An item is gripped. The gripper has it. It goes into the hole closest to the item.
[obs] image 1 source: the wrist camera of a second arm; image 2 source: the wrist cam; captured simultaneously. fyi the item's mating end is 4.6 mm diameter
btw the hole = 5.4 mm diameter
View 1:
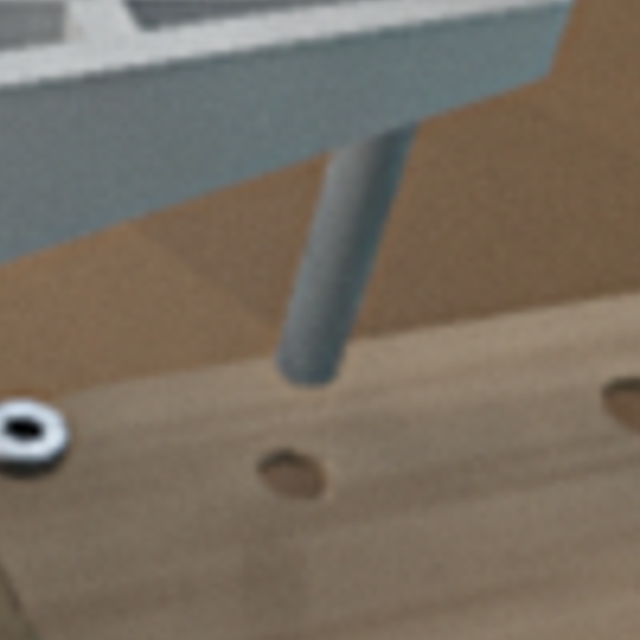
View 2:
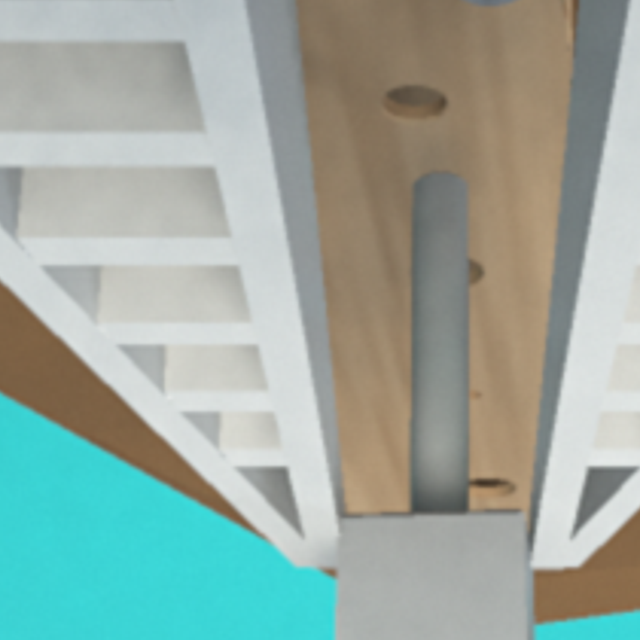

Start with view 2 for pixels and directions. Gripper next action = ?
Move the item 2.2 mm left and 0.5 mm to the far side. Then guide it straight in.
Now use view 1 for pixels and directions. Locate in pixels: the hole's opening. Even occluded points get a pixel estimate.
[296, 473]
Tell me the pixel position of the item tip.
[304, 372]
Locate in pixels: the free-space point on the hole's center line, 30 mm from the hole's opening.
[415, 97]
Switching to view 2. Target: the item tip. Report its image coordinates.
[440, 182]
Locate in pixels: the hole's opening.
[414, 104]
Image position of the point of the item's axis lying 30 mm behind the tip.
[439, 524]
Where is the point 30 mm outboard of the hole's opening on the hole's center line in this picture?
[412, 434]
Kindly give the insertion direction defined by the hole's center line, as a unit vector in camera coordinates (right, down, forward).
[0.00, -0.95, 0.31]
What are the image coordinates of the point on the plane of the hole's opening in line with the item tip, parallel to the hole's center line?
[440, 101]
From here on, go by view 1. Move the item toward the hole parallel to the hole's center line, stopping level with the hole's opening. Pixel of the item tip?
[279, 454]
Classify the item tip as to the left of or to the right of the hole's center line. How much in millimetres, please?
Left, 1.6 mm
